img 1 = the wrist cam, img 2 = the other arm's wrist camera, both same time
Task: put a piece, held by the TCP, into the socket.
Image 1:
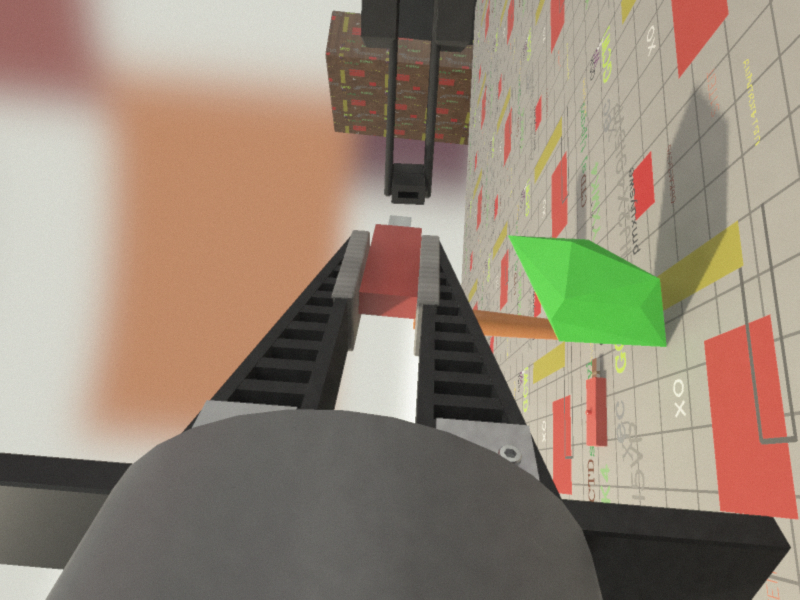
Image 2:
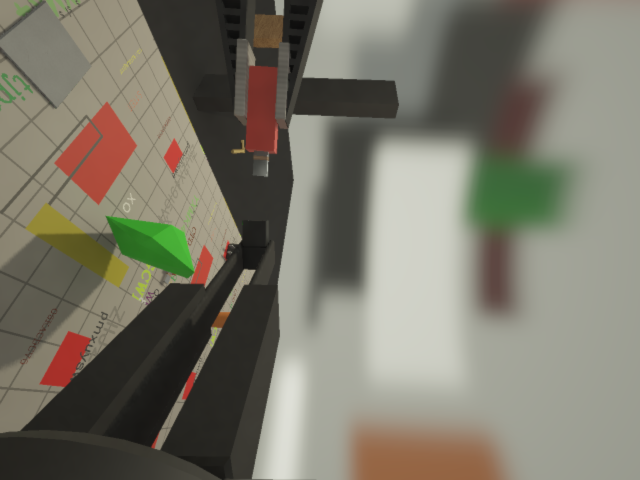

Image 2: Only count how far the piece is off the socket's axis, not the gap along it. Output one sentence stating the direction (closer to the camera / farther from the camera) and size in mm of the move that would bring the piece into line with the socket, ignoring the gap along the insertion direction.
Move it 1.1 mm farther from the camera.
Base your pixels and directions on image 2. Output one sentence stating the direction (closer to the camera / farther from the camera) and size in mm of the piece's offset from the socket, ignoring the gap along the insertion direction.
The piece is 1.1 mm closer to the camera.
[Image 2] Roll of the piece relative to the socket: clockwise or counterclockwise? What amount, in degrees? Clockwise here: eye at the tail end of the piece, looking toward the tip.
Clockwise, 1°
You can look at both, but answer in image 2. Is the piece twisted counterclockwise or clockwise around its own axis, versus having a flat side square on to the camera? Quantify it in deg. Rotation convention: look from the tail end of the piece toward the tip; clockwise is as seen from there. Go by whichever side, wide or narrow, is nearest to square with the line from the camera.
Hard to tell from this view: probably between 19° clockwise and 14° counterclockwise. I'd look again from closer, or from another side.
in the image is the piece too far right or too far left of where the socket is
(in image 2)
too far right
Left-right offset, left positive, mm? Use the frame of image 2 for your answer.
-2.8 mm
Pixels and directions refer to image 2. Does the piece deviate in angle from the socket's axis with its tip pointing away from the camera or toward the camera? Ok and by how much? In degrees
0°
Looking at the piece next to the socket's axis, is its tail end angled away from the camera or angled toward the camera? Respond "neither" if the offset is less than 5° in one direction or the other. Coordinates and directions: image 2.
neither
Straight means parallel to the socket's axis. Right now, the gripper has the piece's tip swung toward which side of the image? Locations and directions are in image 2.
Left
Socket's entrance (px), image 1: [408, 195]
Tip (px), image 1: [400, 218]
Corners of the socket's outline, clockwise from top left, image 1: [398, 191], [418, 192], [418, 198], [397, 197]
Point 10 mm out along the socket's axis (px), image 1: [408, 204]
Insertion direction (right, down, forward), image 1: [0.01, -0.53, 0.85]
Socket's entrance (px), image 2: [255, 220]
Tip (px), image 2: [260, 176]
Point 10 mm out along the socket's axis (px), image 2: [255, 203]
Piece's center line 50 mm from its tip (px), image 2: [264, 83]
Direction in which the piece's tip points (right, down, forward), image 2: [-0.08, 0.99, 0.11]
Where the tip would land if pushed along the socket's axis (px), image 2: [260, 220]
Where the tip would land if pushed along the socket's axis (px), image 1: [401, 193]
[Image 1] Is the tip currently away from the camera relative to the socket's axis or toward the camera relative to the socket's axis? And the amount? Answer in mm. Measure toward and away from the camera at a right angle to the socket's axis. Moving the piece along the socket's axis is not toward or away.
Toward, 0.6 mm
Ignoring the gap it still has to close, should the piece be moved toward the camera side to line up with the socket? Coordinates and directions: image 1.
No
